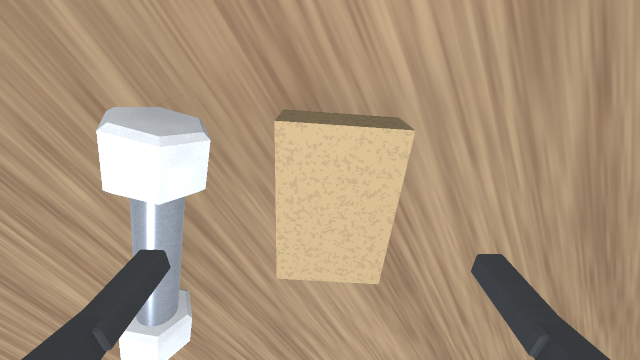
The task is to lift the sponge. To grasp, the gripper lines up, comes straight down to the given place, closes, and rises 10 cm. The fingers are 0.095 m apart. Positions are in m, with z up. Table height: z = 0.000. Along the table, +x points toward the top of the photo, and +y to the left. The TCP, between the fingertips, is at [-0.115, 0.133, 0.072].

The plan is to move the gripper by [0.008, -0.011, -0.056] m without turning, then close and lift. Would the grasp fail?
No

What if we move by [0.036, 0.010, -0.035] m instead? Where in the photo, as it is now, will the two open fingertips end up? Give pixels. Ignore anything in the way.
[169, 118] and [421, 120]

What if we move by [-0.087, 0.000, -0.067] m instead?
[254, 282] and [388, 284]

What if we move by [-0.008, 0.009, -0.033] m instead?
[195, 218] and [408, 220]

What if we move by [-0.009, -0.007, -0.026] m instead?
[225, 230] and [450, 232]

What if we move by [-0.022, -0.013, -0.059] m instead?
[259, 212] and [428, 214]

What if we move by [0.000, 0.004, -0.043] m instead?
[210, 192] and [413, 194]
